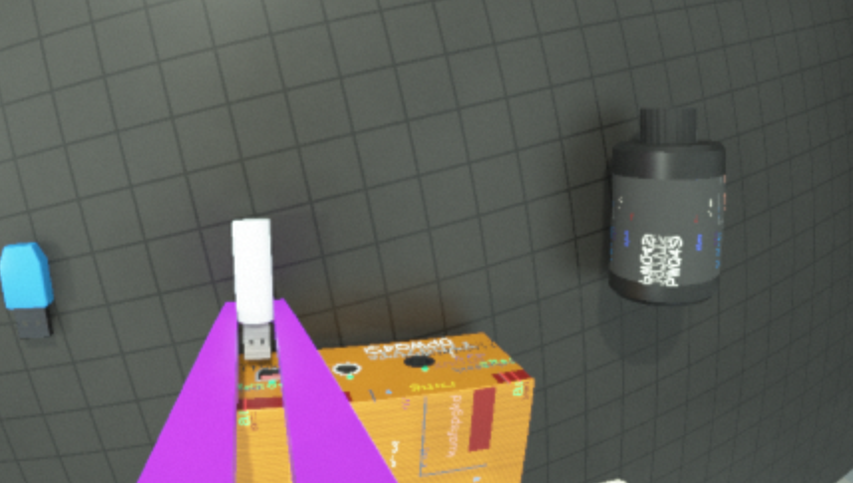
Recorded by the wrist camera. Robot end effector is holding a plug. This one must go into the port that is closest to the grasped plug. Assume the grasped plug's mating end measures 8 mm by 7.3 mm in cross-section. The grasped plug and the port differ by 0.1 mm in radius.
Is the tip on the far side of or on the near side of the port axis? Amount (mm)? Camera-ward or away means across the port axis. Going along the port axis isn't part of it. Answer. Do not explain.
Far side, 6 mm

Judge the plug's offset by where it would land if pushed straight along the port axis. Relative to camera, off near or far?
Far

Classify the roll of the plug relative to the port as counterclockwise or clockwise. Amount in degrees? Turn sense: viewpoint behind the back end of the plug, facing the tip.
Unclear from this view: somewhere between 24° clockwise and 13° counterclockwise. A closer look or another angle would help.

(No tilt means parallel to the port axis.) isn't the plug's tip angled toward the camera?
yes

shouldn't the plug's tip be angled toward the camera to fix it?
no

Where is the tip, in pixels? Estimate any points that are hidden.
[257, 355]

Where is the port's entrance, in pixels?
[271, 374]

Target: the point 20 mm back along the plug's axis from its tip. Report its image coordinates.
[254, 295]

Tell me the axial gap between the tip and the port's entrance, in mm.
4 mm

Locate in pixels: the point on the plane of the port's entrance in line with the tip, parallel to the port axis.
[258, 367]
